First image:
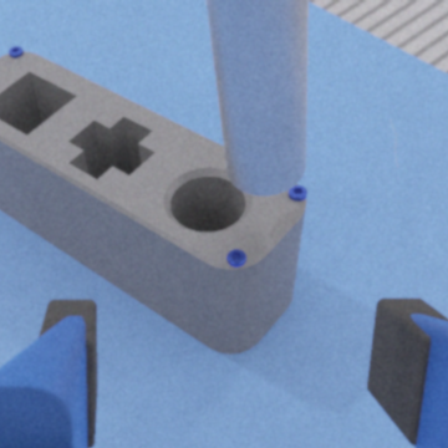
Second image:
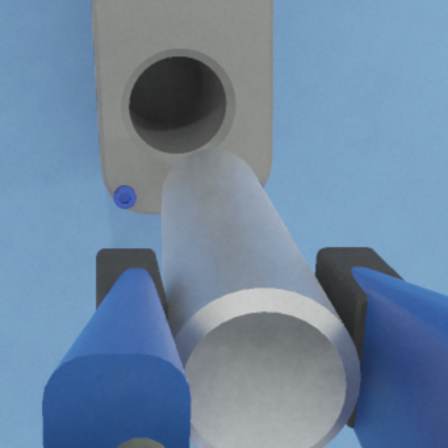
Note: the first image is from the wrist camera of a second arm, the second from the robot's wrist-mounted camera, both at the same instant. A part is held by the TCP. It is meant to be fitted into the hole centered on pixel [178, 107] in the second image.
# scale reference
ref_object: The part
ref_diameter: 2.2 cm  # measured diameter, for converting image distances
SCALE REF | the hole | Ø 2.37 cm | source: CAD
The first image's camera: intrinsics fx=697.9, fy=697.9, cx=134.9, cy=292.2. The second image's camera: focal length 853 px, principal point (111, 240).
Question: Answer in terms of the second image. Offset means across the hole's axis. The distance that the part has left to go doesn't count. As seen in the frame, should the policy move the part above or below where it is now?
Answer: Above

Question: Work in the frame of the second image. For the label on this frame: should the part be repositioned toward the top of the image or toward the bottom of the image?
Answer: Top

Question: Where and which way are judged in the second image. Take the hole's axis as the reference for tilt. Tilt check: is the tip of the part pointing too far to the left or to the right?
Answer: right

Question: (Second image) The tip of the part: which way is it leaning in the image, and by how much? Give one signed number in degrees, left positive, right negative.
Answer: -5°

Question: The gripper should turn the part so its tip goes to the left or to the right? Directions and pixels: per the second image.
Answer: So the tip goes to the left.

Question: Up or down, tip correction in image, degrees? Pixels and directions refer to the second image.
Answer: Up 3°

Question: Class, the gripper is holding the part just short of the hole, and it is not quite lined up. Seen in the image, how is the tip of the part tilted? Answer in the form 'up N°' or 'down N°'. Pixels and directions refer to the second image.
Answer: down 3°

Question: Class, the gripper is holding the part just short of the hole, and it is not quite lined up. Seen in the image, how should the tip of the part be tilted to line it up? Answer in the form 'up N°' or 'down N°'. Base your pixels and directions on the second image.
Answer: up 3°

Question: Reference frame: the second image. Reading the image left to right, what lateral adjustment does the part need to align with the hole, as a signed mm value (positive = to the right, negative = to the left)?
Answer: -5.6 mm

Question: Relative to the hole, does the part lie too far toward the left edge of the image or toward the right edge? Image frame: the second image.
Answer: It lies too far toward the right edge.

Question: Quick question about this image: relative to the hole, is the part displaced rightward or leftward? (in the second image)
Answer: It's displaced rightward.
